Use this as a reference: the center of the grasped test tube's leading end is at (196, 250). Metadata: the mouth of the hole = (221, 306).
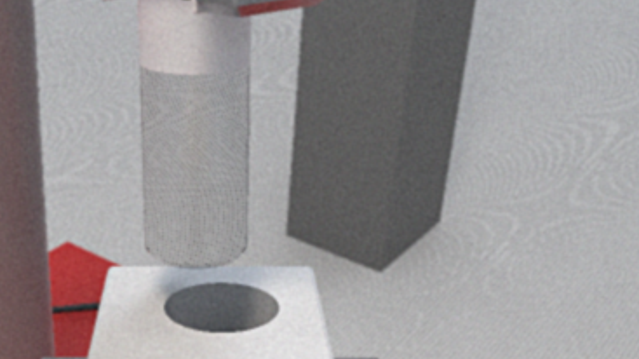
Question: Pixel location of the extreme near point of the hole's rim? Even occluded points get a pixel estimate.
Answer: (222, 333)

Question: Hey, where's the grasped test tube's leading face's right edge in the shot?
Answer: (242, 250)

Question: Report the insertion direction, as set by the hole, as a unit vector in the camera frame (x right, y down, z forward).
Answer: [0.00, 0.93, 0.37]

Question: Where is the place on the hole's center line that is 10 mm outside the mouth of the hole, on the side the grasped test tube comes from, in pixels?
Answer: (221, 233)

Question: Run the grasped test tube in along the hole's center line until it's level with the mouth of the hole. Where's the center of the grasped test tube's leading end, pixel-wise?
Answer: (196, 294)

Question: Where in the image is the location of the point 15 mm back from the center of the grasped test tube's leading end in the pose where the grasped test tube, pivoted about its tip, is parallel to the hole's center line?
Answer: (195, 138)

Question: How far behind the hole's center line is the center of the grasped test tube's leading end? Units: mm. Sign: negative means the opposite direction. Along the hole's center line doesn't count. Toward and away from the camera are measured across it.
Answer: 3.7

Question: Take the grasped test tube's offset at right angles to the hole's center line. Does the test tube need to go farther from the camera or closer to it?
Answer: Closer to the camera, by 3.7 mm.
